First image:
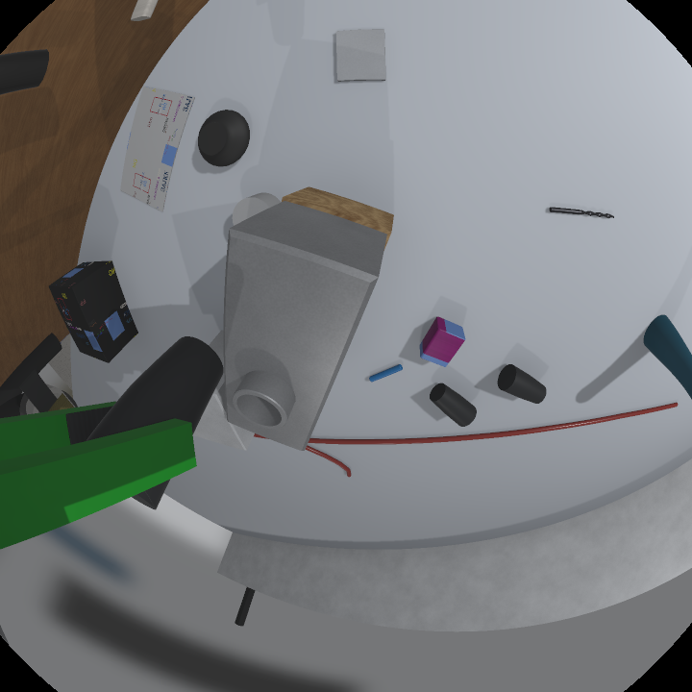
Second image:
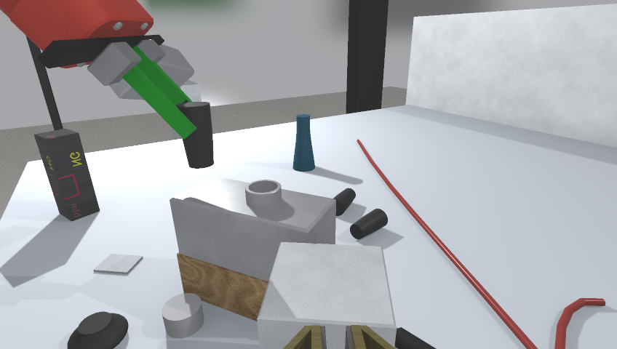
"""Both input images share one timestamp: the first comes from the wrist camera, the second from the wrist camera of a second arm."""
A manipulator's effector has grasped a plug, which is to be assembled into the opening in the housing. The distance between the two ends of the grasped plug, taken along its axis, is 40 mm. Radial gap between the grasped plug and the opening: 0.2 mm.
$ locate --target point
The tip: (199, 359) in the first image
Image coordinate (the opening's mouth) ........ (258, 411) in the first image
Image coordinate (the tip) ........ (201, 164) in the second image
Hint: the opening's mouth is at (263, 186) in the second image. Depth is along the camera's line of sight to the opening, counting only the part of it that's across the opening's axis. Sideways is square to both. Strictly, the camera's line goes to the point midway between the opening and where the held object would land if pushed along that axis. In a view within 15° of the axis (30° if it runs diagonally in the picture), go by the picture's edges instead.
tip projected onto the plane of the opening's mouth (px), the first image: (225, 327)
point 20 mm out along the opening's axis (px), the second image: (261, 158)
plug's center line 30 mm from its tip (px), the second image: (195, 119)
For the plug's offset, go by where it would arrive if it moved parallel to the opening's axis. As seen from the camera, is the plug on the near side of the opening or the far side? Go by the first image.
near
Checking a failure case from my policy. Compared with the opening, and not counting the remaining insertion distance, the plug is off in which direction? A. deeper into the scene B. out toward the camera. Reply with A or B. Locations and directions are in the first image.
B
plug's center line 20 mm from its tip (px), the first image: (159, 414)
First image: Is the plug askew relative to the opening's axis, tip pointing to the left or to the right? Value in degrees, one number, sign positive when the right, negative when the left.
-0.6
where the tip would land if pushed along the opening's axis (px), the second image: (204, 185)
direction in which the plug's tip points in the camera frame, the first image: [0.18, -0.61, 0.77]
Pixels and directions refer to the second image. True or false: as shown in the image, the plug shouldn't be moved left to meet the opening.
True
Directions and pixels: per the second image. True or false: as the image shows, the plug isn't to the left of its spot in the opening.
False
